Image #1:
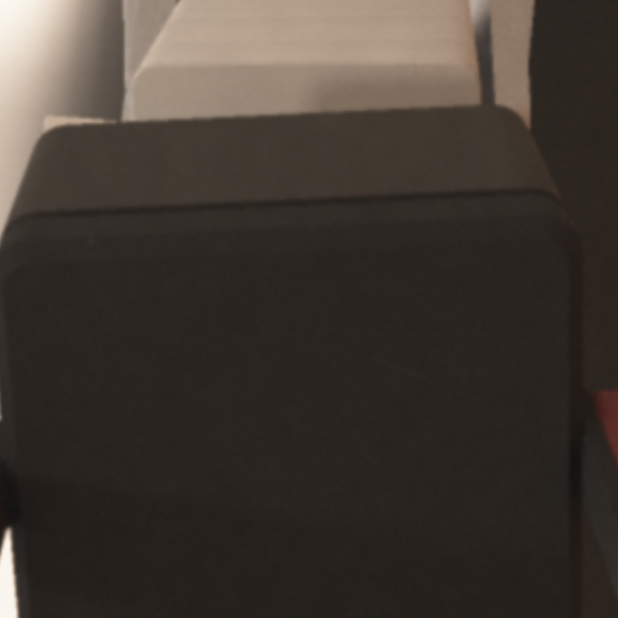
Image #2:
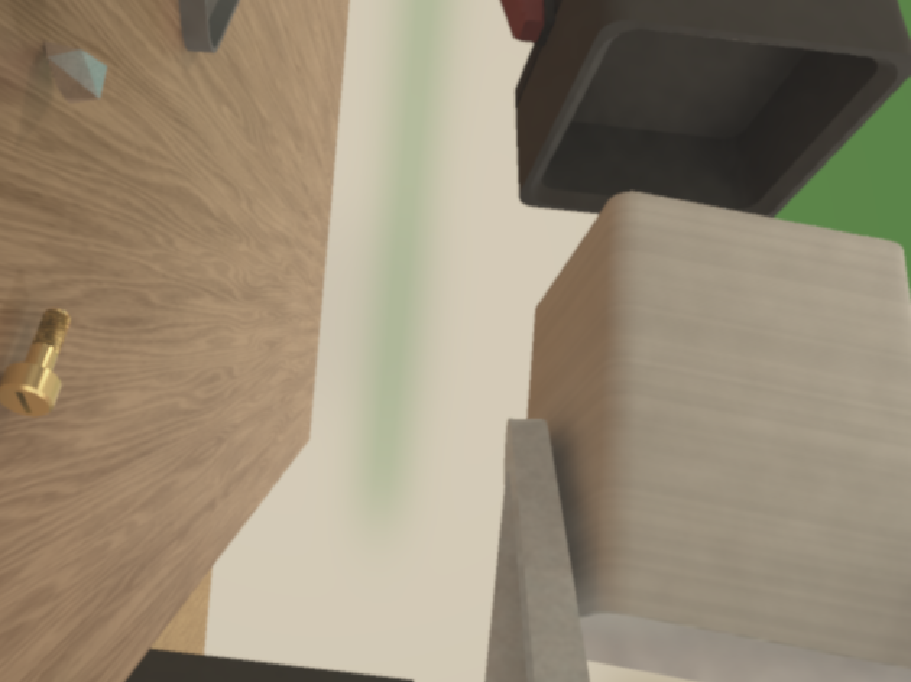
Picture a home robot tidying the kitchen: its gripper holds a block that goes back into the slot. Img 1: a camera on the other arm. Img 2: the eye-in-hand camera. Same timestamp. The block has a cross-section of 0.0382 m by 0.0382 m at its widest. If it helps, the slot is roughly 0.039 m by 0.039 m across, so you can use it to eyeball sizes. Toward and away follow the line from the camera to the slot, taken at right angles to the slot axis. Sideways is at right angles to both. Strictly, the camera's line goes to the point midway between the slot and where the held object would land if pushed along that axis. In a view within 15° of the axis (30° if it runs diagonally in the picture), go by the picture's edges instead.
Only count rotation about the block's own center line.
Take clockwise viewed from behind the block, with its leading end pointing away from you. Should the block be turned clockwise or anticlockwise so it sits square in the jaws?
Anticlockwise

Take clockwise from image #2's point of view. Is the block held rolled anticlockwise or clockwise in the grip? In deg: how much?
10° clockwise
